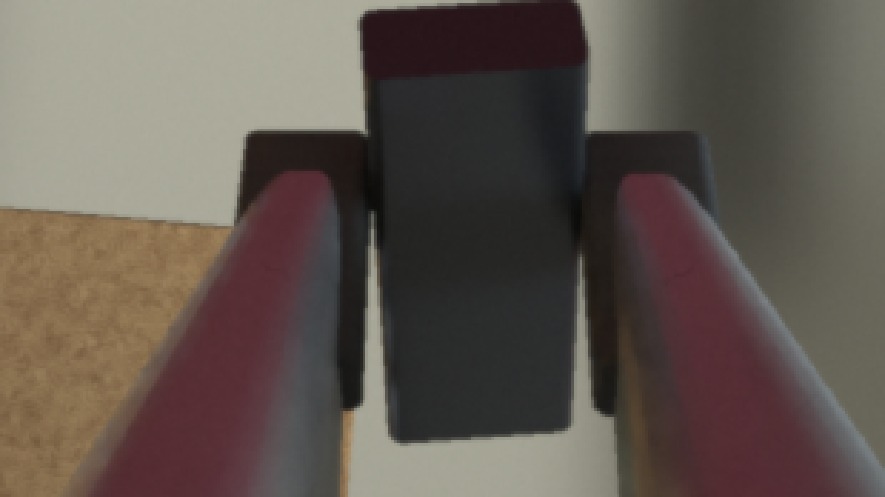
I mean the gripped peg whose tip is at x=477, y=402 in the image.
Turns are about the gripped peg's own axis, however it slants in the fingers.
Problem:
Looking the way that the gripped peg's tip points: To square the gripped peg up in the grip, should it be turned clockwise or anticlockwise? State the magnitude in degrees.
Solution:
5° clockwise
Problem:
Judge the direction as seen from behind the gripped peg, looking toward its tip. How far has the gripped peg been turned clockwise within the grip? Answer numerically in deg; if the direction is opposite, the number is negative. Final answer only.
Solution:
-5
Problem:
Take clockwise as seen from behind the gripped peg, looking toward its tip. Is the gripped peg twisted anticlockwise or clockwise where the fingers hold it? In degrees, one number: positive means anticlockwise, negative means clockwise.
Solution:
+5
